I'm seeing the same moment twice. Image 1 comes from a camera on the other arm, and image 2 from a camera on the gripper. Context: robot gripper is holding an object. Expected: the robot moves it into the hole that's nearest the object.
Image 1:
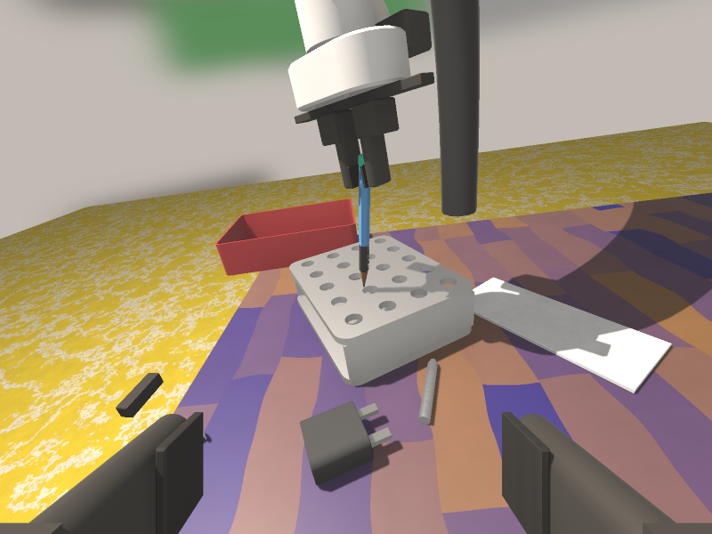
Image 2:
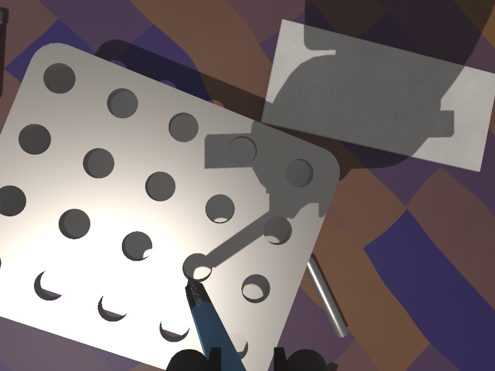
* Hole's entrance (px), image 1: (370, 289)
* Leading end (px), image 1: (363, 287)
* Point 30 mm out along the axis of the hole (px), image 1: (366, 262)
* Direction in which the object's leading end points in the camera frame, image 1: [0.02, 0.83, 0.56]
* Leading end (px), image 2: (189, 278)
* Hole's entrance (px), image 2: (197, 267)
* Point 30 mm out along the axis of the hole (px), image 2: (194, 284)
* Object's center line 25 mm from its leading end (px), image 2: (195, 293)
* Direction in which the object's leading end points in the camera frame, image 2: [-0.27, -0.01, 0.96]
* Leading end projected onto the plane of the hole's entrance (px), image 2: (190, 276)
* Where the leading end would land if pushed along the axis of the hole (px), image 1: (364, 290)
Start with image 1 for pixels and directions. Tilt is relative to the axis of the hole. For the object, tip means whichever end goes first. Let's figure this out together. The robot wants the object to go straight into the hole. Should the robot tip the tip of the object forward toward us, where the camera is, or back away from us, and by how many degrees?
Forward toward us, 7.5 degrees.
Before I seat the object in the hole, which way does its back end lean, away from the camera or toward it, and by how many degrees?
Toward the camera, by 7.5 degrees.
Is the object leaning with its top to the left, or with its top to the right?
Top to the right
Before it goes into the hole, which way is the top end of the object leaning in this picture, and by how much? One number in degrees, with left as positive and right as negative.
-6.7°
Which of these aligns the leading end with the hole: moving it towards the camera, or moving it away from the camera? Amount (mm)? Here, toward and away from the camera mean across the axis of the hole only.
0 mm
